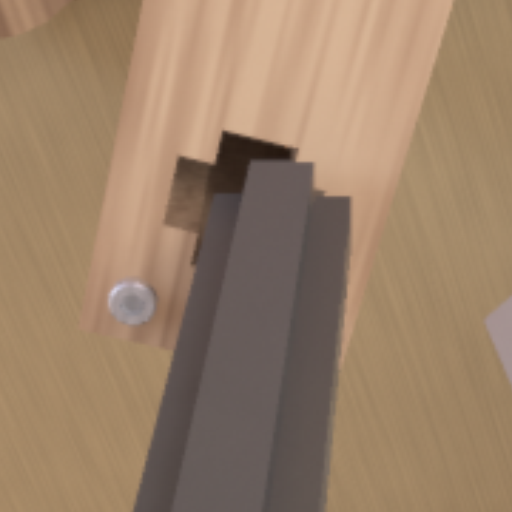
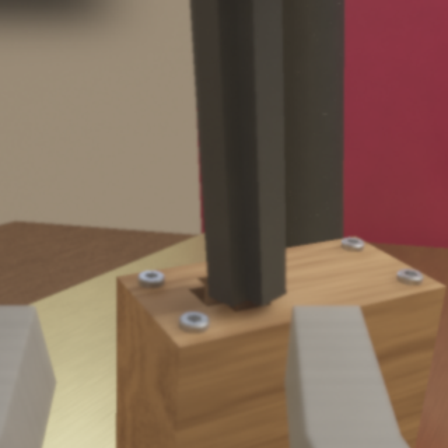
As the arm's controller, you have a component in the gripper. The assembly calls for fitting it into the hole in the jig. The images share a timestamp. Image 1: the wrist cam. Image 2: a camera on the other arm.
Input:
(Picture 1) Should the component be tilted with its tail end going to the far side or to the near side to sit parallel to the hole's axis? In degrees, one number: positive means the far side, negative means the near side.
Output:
-6

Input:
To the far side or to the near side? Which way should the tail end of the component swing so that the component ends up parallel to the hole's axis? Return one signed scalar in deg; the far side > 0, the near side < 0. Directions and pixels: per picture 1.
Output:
-6

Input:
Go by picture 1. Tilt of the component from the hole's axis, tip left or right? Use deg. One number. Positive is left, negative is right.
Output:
-3

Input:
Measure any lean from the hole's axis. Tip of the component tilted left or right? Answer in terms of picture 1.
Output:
Right

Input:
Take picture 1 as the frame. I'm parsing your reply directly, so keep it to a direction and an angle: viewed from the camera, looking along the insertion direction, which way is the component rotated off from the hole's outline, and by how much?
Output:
counterclockwise 14°

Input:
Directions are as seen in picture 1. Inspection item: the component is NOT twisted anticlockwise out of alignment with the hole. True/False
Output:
False
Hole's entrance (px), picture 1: [243, 208]
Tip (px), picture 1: [283, 220]
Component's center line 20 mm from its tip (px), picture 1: [266, 319]
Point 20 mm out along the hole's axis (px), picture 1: [234, 288]
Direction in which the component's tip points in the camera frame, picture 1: [0.07, -0.60, 0.80]
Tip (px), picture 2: [247, 290]
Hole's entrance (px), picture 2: [233, 290]
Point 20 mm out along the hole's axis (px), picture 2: [239, 198]
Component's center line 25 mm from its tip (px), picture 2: [242, 169]
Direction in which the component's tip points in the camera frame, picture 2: [0.05, 0.93, 0.37]
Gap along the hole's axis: 2 mm
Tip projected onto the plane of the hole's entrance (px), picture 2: [246, 299]
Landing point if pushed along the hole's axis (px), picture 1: [284, 213]

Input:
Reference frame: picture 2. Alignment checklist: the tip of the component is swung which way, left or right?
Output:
right

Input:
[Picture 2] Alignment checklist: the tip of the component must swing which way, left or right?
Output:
left

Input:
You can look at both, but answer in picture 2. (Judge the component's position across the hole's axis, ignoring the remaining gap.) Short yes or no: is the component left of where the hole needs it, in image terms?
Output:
No
